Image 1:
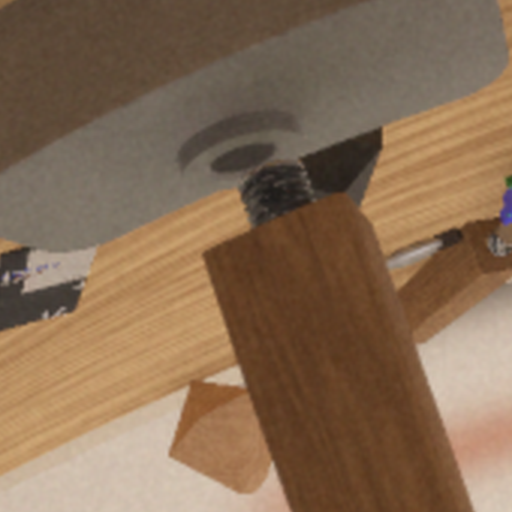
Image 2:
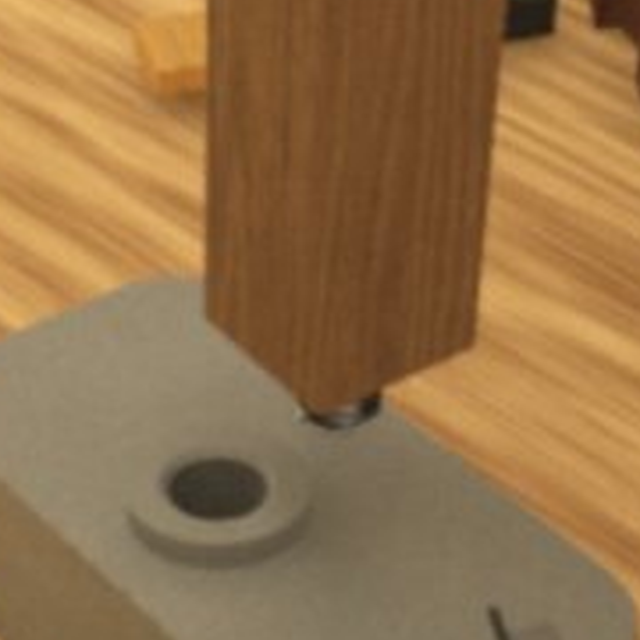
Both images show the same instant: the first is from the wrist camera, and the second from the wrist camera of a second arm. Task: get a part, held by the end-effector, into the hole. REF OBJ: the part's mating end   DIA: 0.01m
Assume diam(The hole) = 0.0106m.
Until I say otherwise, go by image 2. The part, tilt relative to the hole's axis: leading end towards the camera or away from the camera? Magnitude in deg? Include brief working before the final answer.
If it were straight, the part would be seen about 52° from end-on
It's seen about 51° from end-on
Its back end leans 52 - 51 = 1° towards the camera, so its leading end points away from the camera
So: Away, 1 degree
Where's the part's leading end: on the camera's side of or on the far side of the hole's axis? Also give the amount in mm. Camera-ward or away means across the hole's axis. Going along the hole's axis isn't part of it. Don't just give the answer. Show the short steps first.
Image 2: leading end at (335, 407), hole at (217, 482)
Image 1: leading end at (270, 174), hole at (244, 161)
Let g be the gap along the axis, d the offset away from image 2's camera, and s the offset to the right in image 2
s ≈ 12.3 mm
In image 2 it looks 7.6 mm out along the axis: 0.77 g + 0.64 d - 0.02 s = 7.6
In image 1 it looks 2.9 mm across the axis (right is positive): -0.92 d + 0.39 s = 2.9
Solving: g = 8.5 mm, d = 2.1 mm
So: Far side, 2.1 mm
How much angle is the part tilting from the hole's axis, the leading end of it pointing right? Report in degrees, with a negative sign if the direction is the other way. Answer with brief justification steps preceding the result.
Leading end at (335, 407)
30 mm back along its center line: (347, 164)
If it were straight, that would be at (340, 160)
The difference has a component of 6.5 px right
At about 10.44 px/mm, that's 6.5 / 10.44 = 0.6 mm
Its back end leans asin(0.6 / 30) = 1° that way, so its leading end points left
So: -1
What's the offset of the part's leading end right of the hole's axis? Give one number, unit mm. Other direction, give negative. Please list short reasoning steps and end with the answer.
Leading end at (335, 407), hole at (217, 482)
Gap along the axis ≈ 8.4 mm
Pushed straight in, it lands at (333, 470)
Its miss has a component of 116.1 px right
Scale that way ≈ 9.46 px/mm
Offset = 116.1 / 9.46 = 12.3 mm
So: 12.3
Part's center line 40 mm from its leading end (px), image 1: (361, 437)
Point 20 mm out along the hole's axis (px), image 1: (278, 276)
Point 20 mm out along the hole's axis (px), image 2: (214, 328)
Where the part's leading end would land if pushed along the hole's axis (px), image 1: (255, 124)
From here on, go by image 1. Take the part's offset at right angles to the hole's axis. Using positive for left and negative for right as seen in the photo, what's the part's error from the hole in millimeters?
-3.0 mm
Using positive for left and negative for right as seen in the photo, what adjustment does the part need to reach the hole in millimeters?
+3.0 mm
